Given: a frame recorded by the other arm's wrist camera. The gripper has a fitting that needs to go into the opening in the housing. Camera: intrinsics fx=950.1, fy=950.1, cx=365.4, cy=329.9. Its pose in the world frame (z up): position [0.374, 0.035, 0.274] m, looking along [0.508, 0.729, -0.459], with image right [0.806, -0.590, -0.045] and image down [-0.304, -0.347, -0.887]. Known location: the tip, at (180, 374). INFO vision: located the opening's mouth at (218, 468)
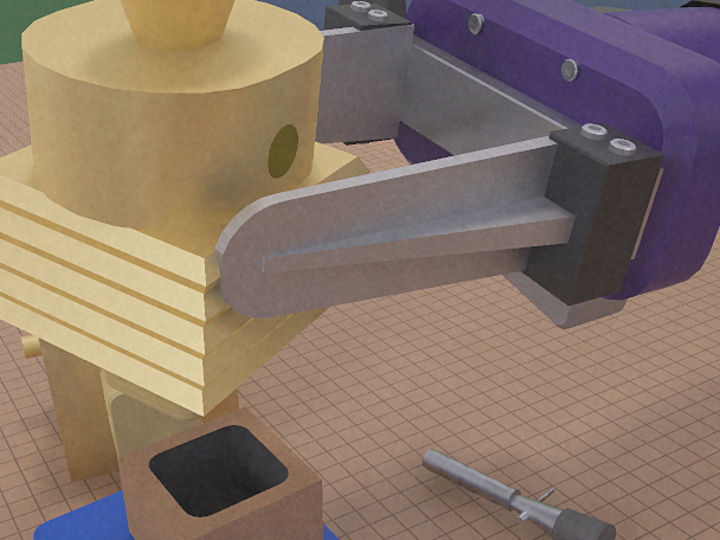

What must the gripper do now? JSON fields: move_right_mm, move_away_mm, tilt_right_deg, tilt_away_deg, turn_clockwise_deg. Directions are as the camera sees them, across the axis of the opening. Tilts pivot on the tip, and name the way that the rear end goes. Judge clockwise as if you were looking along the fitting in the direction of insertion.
{"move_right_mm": 6.6, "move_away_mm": -5.3, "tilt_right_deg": -5, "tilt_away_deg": 5, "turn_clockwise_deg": 25}
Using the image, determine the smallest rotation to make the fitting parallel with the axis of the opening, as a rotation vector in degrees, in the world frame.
[-6, -3, 0]
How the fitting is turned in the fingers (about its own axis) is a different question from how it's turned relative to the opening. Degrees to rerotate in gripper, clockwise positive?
+27°
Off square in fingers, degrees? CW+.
-27°
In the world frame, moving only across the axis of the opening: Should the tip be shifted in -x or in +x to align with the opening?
+x
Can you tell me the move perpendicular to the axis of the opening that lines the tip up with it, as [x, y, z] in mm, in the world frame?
[3.8, -7.6, -0.7]
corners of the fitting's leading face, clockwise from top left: (99, 381), (170, 329), (257, 368), (190, 426)
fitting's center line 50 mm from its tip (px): (180, 179)
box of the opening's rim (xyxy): [142, 420, 296, 523]
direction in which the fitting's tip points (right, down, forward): [-0.11, 0.81, 0.57]
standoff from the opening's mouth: 25 mm
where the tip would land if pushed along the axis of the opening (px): (189, 457)
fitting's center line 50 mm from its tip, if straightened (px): (157, 172)
